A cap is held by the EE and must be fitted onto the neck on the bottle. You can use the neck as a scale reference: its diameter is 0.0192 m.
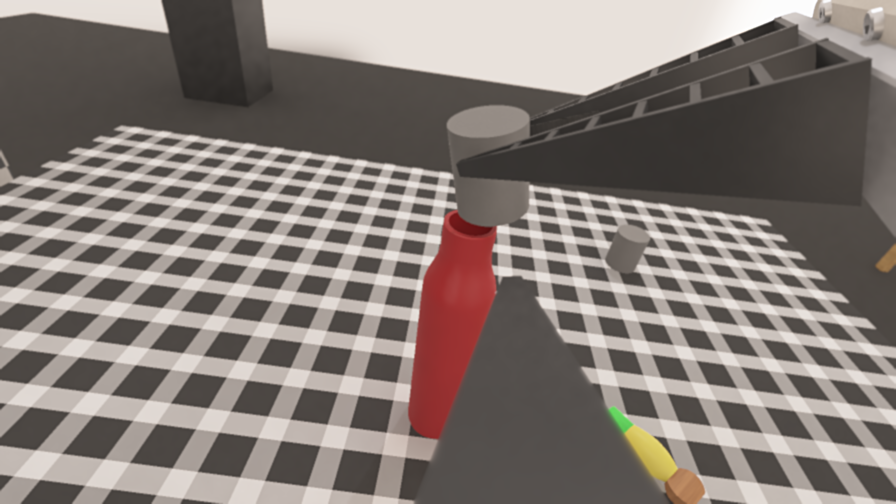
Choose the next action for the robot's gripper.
Swing the cap's tail end 13 degrees to the right and 4 degrees further from the camera, pivoting on its leading end. Shift the cap 6.4 mm to the left. Then guide it straight on.
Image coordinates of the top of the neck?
(470, 222)
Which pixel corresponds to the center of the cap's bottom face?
(492, 206)
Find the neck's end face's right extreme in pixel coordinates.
(497, 228)
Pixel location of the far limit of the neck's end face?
(473, 209)
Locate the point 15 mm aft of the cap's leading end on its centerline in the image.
(490, 166)
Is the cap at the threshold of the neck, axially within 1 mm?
No
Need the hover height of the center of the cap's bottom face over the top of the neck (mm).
8.1
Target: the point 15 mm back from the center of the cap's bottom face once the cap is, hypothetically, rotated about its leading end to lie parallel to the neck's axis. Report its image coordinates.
(501, 165)
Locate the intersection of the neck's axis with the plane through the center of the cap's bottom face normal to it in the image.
(474, 202)
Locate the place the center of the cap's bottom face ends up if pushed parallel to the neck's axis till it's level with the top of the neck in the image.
(488, 226)
